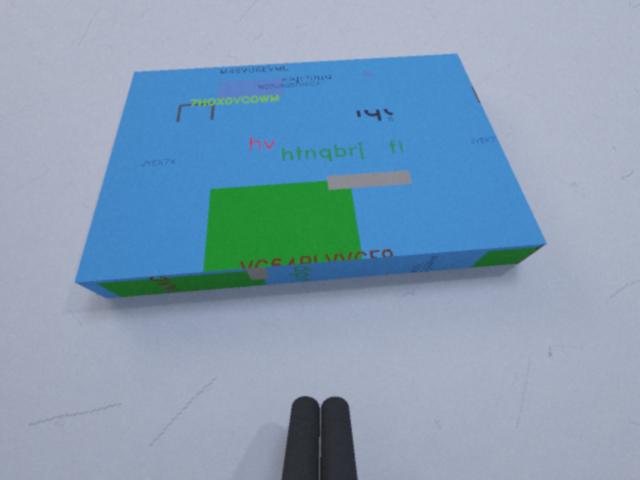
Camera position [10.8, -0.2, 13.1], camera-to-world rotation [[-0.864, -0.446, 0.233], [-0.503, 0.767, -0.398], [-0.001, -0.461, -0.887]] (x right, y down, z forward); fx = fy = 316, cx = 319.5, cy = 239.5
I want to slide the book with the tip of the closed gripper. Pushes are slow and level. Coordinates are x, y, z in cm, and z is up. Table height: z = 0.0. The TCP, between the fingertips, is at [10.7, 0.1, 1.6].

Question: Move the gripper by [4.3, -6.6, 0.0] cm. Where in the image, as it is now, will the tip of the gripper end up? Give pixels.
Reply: [310, 208]

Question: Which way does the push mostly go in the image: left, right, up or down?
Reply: up

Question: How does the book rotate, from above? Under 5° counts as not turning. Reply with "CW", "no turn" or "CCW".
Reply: no turn

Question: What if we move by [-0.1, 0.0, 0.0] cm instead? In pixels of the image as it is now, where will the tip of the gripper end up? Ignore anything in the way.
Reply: [322, 416]

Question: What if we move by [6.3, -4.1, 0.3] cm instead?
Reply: [238, 227]
